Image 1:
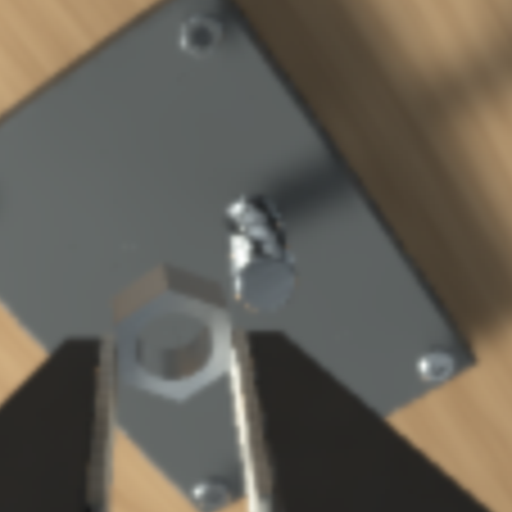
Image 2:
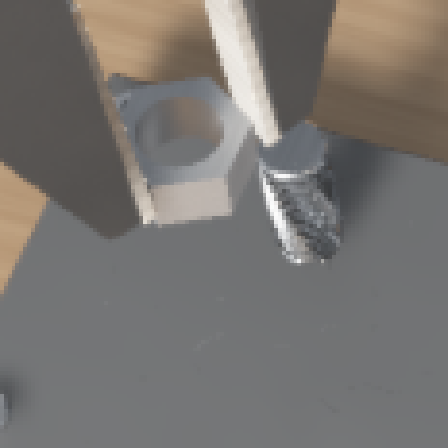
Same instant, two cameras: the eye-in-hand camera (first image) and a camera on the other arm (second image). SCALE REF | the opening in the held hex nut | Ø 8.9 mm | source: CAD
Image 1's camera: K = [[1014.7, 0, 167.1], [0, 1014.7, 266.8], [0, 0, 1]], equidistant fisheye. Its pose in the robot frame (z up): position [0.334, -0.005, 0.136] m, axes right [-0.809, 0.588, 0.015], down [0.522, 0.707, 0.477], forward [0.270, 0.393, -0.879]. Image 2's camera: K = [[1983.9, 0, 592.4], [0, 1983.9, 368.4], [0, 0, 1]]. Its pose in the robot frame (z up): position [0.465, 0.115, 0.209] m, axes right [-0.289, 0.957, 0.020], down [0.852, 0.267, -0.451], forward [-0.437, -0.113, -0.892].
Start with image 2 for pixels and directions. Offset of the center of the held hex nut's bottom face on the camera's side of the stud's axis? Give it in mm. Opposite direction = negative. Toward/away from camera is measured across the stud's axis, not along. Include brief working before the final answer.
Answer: Image 2: leading end at (187, 171), stud at (291, 146)
Image 1: leading end at (169, 317), stud at (265, 285)
Let g be the gap along the axis, d the offset away from image 2's camera, and s the offset to the right in image 2
s ≈ -11.2 mm
In image 2 it looks -0.5 mm out along the axis: 0.56 g + 0.83 d + 0.04 s = -0.5
In image 1 it looks 1.4 mm out along the axis: 0.5 g - 0.72 d + 0.48 s = 1.4
Solving: g = 6.8 mm, d = -4.7 mm
Final answer: 4.7
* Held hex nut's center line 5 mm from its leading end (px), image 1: (173, 338)
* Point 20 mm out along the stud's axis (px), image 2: (267, 35)
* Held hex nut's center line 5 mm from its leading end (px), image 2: (181, 142)
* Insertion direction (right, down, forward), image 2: [-0.02, 0.45, 0.89]
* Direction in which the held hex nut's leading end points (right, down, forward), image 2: [-0.06, 0.51, 0.86]
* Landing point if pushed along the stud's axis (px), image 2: (197, 205)
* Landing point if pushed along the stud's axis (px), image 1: (168, 288)
